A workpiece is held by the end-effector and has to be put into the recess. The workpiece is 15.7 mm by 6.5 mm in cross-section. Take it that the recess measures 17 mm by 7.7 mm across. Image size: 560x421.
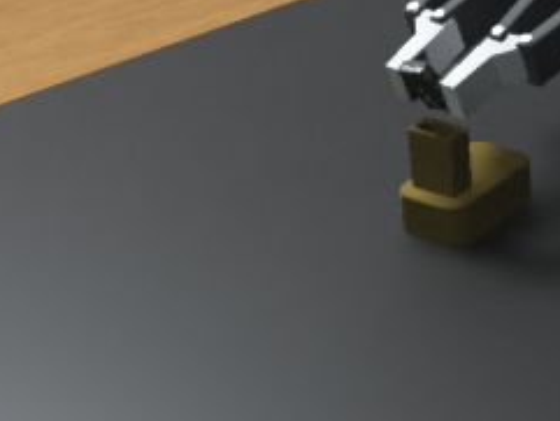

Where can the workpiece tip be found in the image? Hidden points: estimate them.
[444, 104]

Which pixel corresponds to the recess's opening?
[437, 127]

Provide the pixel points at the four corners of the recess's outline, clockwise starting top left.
[415, 127], [427, 120], [460, 128], [448, 136]

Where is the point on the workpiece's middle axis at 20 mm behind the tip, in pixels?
[416, 72]

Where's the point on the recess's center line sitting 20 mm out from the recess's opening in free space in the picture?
[434, 83]

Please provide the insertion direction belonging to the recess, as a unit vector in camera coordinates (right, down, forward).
[0.03, 0.92, 0.38]

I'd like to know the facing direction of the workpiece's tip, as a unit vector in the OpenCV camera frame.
[0.51, 0.67, 0.54]

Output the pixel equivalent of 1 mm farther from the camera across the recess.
1.1

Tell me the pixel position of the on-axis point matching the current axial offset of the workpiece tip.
[436, 109]

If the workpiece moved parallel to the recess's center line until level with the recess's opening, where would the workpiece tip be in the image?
[445, 122]

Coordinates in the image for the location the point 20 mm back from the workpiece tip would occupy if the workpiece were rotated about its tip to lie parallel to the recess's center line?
[441, 59]

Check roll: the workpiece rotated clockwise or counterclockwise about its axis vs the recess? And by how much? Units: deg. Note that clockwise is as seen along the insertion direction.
Hard to tell from this view: somewhere between 22° clockwise and 6° counterclockwise. A closer look or another angle would help.

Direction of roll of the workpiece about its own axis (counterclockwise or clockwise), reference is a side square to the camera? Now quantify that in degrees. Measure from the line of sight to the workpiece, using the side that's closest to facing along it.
Unclear from this view: somewhere between 4° counterclockwise and 33° counterclockwise. A closer look or another angle would help.

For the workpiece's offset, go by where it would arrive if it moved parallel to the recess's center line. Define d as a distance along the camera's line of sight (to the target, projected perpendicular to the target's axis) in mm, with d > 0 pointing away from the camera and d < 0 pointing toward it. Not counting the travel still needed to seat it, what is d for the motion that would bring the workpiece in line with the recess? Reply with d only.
-5

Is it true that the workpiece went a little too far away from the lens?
Yes

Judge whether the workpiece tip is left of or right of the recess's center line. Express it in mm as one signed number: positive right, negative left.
+3

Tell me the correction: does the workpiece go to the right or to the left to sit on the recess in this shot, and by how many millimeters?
To the left, 3 millimeters
